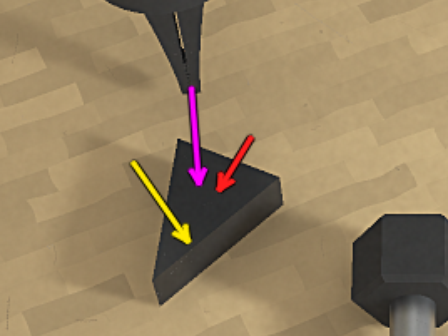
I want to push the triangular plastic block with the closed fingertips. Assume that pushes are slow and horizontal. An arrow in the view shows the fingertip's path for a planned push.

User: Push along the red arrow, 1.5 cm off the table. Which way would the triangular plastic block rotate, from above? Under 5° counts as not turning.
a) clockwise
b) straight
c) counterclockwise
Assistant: b
